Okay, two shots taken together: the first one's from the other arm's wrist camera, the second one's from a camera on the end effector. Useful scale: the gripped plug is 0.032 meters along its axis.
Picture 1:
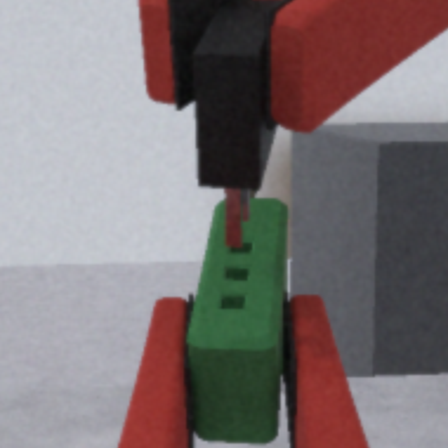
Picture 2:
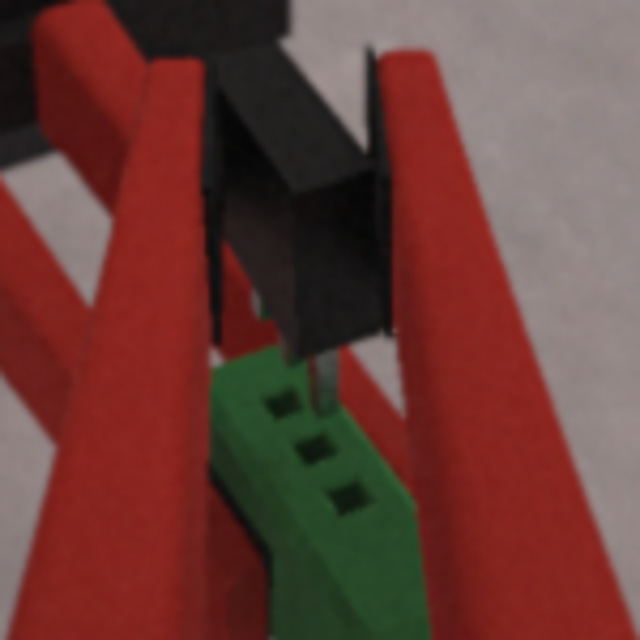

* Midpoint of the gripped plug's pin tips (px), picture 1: (242, 217)
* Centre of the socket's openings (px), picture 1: (237, 272)
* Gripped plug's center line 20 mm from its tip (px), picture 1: (240, 100)
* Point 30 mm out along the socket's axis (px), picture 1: (231, 108)
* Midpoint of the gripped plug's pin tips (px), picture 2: (294, 358)
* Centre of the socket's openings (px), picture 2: (314, 447)
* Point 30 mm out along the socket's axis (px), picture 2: (305, 220)
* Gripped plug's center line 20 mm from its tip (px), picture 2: (288, 206)
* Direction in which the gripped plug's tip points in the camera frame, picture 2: [0.04, 0.88, 0.48]
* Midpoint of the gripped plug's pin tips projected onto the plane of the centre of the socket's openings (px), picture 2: (298, 442)
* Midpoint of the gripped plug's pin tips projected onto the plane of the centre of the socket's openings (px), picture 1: (243, 276)
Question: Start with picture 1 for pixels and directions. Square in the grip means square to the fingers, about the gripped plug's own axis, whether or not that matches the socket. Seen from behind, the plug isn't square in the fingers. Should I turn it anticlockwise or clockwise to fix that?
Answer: clockwise
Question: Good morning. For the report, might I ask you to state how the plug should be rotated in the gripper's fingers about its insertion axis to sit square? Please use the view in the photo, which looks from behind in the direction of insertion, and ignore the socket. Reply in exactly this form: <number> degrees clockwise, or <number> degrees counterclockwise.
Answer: 21 degrees clockwise
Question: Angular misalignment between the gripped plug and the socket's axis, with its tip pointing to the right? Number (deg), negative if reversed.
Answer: -1
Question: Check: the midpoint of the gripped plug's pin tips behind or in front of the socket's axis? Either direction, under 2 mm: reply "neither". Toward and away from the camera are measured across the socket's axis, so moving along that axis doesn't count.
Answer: neither
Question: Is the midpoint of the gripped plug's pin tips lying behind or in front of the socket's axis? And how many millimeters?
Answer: In front, 1.5 mm
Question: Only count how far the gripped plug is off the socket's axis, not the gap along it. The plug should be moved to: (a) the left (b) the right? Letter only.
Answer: a
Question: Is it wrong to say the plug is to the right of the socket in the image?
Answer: No
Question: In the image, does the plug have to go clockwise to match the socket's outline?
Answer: No.
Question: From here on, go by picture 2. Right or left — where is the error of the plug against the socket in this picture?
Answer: Left
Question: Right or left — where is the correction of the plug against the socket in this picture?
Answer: Right
